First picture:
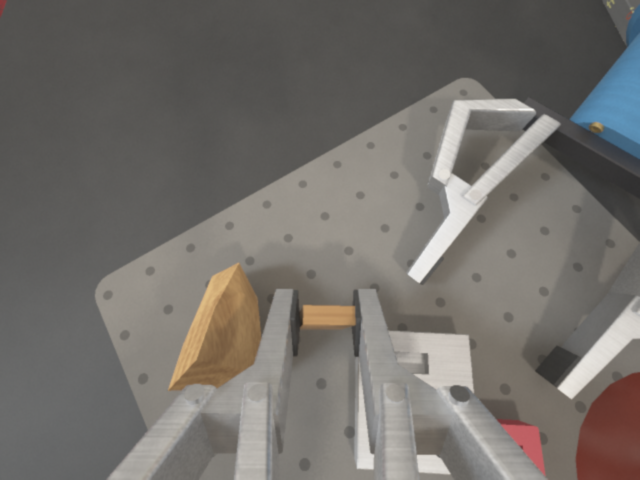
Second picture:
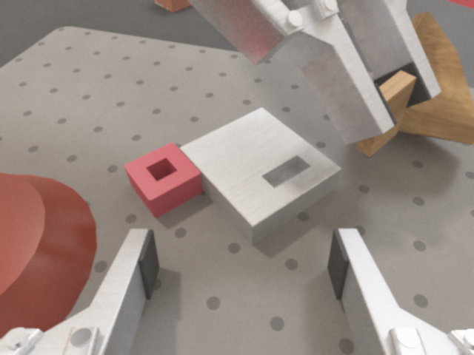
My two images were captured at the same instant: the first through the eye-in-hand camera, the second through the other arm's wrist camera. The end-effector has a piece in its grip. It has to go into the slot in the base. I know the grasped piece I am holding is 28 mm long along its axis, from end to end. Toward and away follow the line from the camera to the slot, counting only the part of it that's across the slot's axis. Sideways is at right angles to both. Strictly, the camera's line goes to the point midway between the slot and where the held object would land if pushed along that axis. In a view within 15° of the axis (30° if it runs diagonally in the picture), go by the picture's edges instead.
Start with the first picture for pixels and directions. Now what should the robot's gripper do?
Swing the piece's rear end 8 deg left, pivoting on its leading end. Twist it 3 deg clockwise, as seen from its rear end. Move the piece 34.6 mm right and 15.8 mm toward the bottom of the picture. Then slide it straight in.
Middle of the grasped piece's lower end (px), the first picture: (319, 321)
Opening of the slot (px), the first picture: (404, 362)
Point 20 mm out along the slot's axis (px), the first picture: (417, 364)
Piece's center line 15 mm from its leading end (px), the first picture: (324, 318)
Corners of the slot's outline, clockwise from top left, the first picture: (380, 350), (428, 353), (429, 374), (380, 372)
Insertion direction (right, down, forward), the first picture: [0.02, 0.32, 0.95]
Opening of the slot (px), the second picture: (286, 171)
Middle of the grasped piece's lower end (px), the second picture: (376, 141)
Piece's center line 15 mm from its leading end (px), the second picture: (384, 114)
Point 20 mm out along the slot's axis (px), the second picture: (291, 133)
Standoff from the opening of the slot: 6.4 mm
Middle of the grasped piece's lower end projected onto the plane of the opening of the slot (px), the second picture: (372, 152)
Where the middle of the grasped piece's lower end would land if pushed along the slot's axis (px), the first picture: (319, 322)
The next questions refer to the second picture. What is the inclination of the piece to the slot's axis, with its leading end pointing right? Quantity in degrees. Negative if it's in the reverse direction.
4
